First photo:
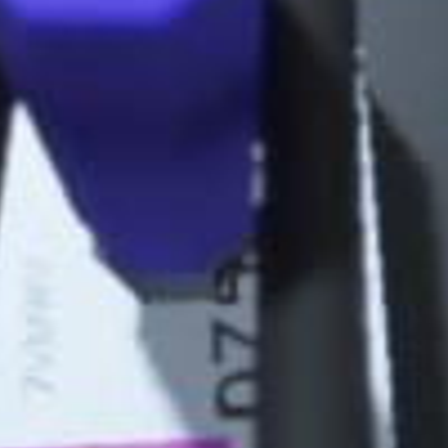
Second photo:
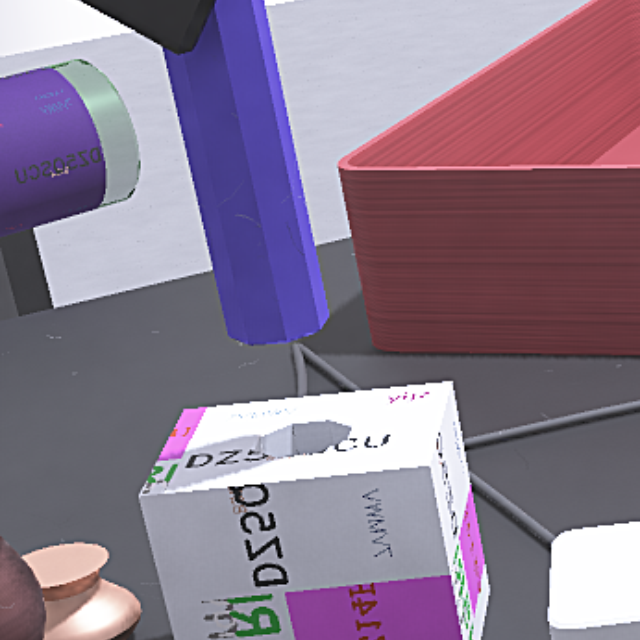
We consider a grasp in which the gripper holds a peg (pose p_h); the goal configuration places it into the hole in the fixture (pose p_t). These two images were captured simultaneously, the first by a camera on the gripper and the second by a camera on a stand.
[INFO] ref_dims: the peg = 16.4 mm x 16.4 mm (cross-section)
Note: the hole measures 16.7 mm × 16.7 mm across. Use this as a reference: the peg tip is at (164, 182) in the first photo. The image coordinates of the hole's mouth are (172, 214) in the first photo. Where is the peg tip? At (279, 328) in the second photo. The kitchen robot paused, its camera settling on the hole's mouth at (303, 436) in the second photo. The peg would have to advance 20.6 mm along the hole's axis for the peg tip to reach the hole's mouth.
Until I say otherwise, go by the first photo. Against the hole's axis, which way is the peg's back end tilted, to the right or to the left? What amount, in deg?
right, 1°
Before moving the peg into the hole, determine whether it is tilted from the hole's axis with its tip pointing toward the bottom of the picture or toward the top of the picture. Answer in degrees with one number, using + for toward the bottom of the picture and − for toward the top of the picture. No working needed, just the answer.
0
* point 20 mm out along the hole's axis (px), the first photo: (164, 183)
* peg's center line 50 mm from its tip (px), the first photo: (143, 72)
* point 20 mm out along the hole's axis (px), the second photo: (280, 331)
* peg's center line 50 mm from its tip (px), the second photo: (217, 44)
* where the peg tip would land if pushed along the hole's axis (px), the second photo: (303, 436)
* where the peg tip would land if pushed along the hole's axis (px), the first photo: (172, 214)
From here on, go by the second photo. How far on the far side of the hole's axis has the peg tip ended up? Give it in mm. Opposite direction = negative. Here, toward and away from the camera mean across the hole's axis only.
0.0
